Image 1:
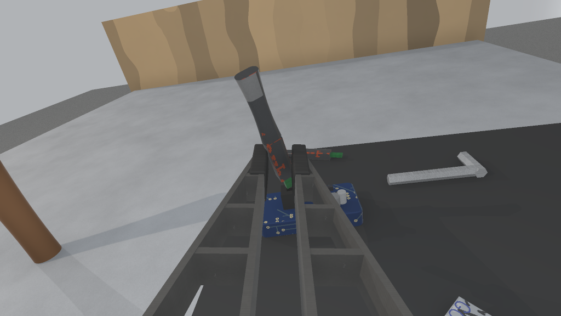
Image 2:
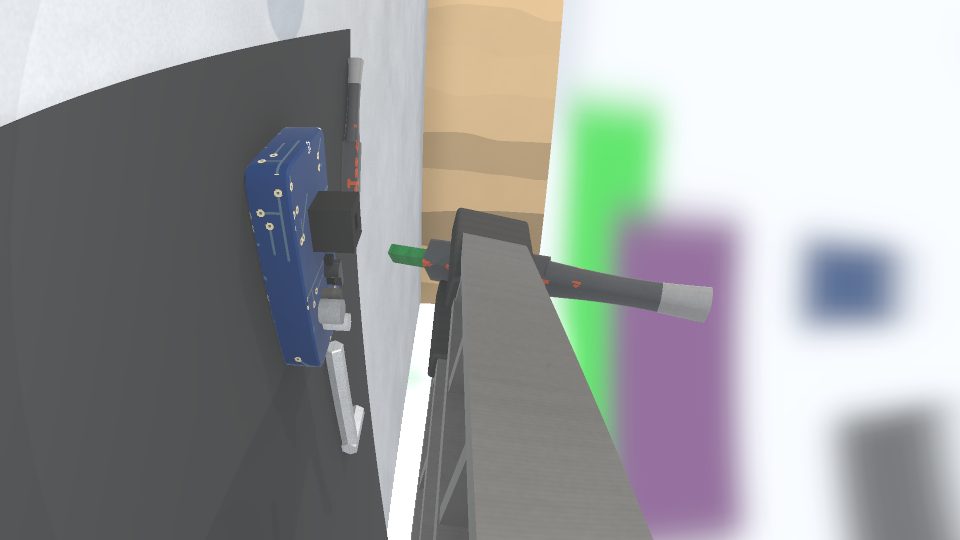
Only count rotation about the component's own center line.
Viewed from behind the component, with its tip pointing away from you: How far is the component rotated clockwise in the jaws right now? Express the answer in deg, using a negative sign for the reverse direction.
-30

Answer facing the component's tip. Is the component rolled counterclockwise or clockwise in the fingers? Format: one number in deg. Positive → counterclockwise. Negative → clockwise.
-30

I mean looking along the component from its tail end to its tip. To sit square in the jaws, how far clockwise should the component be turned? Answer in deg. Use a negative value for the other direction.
30
